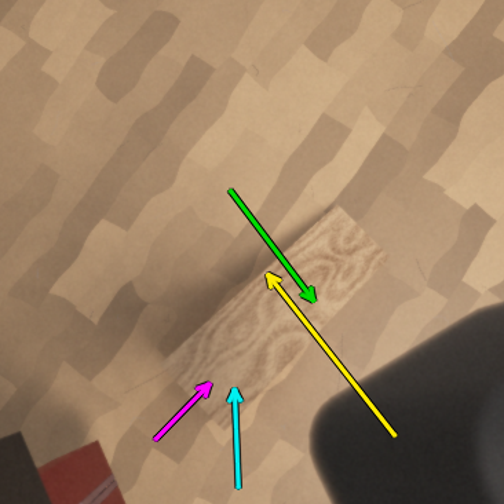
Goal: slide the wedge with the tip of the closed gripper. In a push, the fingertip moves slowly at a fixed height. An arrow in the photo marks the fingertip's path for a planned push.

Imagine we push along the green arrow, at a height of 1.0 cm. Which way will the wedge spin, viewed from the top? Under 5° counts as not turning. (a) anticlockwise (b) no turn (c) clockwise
c
